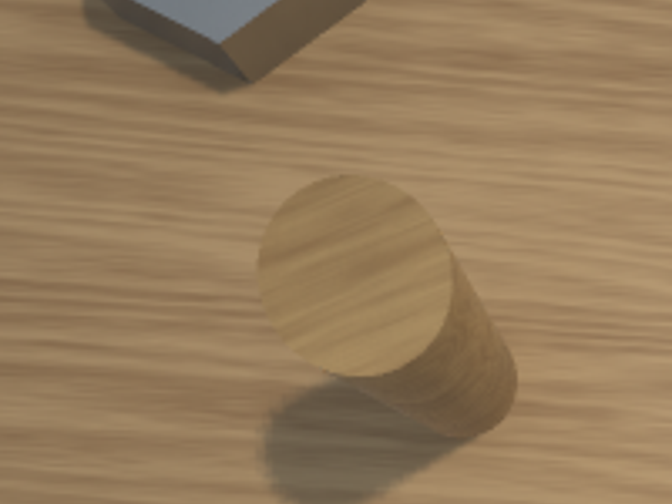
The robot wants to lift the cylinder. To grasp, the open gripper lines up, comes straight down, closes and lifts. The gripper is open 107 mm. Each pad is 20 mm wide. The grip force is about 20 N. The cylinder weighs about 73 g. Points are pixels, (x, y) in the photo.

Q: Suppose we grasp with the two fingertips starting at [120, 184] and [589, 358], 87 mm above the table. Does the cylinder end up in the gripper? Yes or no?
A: Yes
